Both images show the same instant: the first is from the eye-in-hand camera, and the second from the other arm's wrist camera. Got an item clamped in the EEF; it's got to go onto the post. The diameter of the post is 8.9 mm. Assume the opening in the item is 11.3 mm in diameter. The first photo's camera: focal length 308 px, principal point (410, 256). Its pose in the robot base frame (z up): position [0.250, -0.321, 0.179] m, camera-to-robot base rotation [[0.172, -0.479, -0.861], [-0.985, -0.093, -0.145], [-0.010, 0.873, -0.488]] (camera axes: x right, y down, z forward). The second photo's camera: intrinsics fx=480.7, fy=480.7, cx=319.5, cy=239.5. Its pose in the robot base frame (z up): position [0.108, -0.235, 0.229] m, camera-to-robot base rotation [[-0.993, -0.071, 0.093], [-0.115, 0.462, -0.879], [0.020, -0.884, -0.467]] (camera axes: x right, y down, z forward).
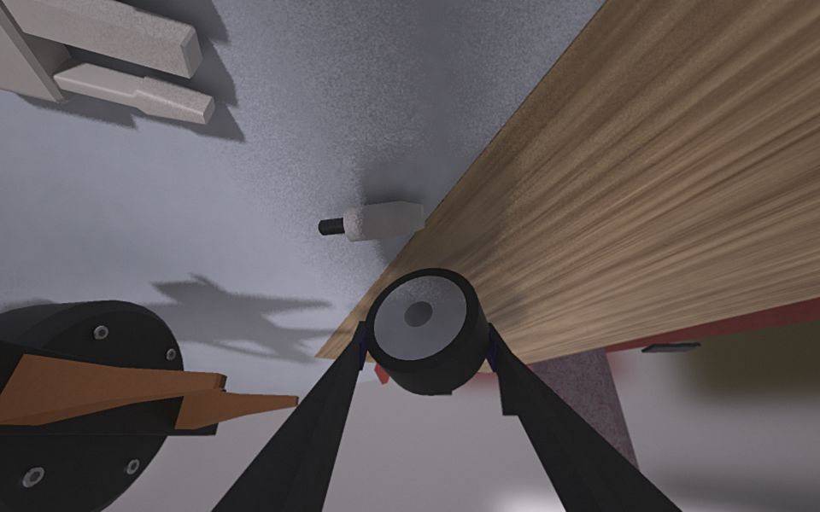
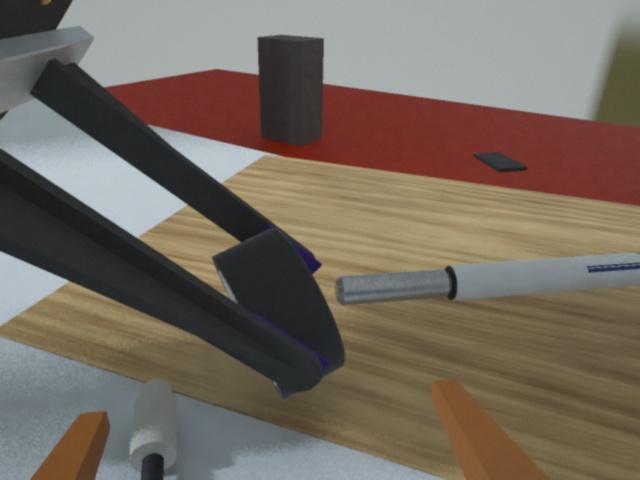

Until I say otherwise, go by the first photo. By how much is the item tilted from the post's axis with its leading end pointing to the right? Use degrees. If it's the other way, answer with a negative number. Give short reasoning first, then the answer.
Leading end at (435, 340)
10 mm back along its center line: (427, 327)
If it were straight, that would be at (434, 334)
The difference has a component of 7.1 px to the left
At about 2.55 px/mm, that's 7.1 / 2.55 = 2.8 mm
Its rear end leans asin(2.8 / 10) = 16° that way, so its leading end points to the right
Answer: 16
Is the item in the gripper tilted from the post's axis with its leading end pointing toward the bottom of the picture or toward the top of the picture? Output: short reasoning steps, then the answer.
Leading end at (435, 340)
10 mm back along its center line: (427, 327)
If it were straight, that would be at (434, 334)
The difference has a component of 7.1 px toward the top of the picture
At about 2.53 px/mm, that's 7.1 / 2.53 = 2.8 mm
Its rear end leans asin(2.8 / 10) = 16° that way, so its leading end points toward the bottom of the picture
Answer: down
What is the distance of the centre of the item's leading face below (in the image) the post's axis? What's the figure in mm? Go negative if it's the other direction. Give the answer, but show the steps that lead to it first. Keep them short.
Leading end at (435, 340), post at (440, 344)
Gap along the axis ≈ 9.4 mm
Pushed straight on, it lands at (435, 345)
Its miss has a component of 0.9 px toward the bottom of the picture
Scale that way ≈ 2.29 px/mm
Offset = 0.9 / 2.29 = 0.4 mm
Answer: 0.4
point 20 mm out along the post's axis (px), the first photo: (439, 332)
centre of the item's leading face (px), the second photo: (306, 296)
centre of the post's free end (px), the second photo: (336, 291)
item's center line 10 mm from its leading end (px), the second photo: (277, 311)
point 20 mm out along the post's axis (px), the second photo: (270, 296)
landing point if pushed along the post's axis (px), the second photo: (337, 293)
